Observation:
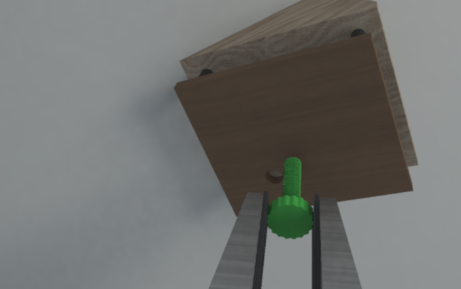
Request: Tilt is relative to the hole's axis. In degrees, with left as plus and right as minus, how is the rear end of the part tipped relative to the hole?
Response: -5.2°
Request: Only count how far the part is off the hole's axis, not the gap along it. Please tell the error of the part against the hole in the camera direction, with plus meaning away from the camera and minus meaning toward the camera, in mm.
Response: -9.1 mm
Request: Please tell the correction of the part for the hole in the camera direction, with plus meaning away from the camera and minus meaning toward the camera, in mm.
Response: +9.1 mm
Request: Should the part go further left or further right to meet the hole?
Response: left
